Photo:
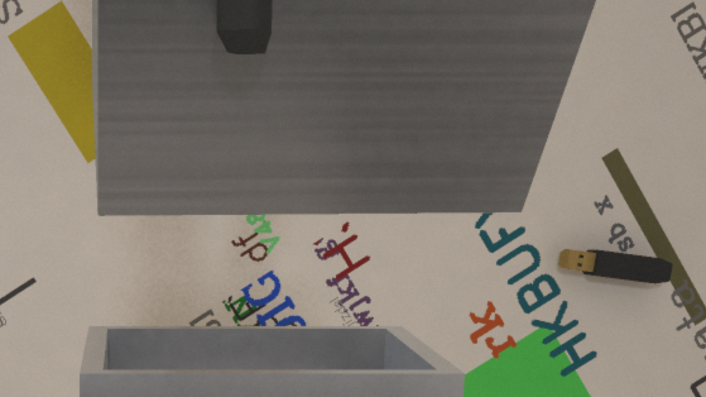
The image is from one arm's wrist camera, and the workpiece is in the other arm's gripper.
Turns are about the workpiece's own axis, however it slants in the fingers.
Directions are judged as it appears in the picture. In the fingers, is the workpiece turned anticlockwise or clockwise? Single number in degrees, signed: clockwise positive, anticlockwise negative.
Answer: -30
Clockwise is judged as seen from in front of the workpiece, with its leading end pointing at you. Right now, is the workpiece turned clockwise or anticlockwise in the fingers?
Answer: clockwise
